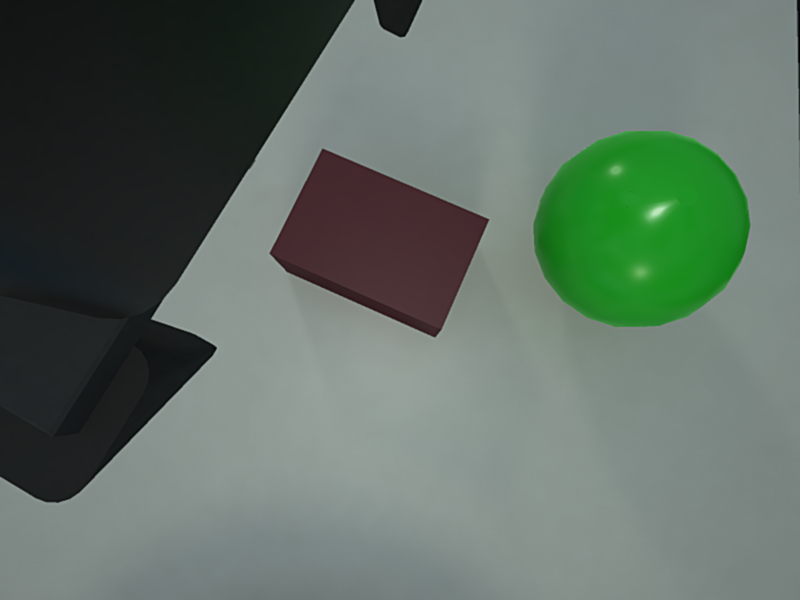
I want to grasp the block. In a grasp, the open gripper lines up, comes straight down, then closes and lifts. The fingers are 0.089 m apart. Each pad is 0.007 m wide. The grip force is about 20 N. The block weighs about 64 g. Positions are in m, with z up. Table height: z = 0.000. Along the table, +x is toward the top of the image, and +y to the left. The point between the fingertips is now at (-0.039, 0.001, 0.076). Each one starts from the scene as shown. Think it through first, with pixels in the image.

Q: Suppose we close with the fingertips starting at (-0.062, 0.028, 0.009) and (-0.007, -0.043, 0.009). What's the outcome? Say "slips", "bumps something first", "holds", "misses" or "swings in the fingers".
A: Open fingertips: (259, 312) and (451, 171)
Their height above the table: 0.009 m
Way in: clear.
The fingers overlap it by 0.019 m from their tips.
Width at the pads: 0.052 m
Once gripped, the pads press on it about 20° from head-on.
Weight: about 64 g
Center of mass: (381, 247), 0.010 m horizontally from the middle of where it's gripped
The pads can hold that.
Answer: holds

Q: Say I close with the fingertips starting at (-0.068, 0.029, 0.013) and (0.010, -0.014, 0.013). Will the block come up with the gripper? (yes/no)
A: Open fingertips: (253, 329) and (375, 124)
Their height above the table: 0.013 m
Way in: clear.
The fingers overlap it by 0.015 m from their tips.
Width at the pads: 0.041 m
Once gripped, the pads press on it head-on.
Weight: about 64 g
Center of mass: (381, 247), 0.026 m horizontally from the middle of where it's gripped
The pads can hold that.
Answer: yes

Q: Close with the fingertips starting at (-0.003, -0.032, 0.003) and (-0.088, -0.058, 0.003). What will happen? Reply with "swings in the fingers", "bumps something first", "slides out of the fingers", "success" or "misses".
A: Open fingertips: (421, 166) and (494, 385)
Their height above the table: 0.003 m
Way in: clear.
The fingers overlap it by 0.025 m from their tips.
They meet a corner or a slope.
That's too steep for friction to hold.
Answer: slides out of the fingers

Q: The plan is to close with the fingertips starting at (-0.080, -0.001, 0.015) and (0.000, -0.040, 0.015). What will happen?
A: Open fingertips: (336, 363) and (444, 146)
Their height above the table: 0.015 m
Way in: clear.
The fingers overlap it by 0.013 m from their tips.
Width at the pads: 0.040 m
Once gripped, the pads press on it head-on.
Weight: about 64 g
Center of mass: (381, 247), 0.004 m horizontally from the middle of where it's gripped
The pads can hold that.
Answer: It's held firmly, and lifts cleanly.

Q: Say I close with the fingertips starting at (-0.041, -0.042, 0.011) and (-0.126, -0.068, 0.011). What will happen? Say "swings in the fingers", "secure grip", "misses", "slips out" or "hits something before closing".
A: Open fingertips: (450, 255) and (531, 499)
Their height above the table: 0.011 m
Way in: a finger hits the block at (462, 239).
Answer: hits something before closing
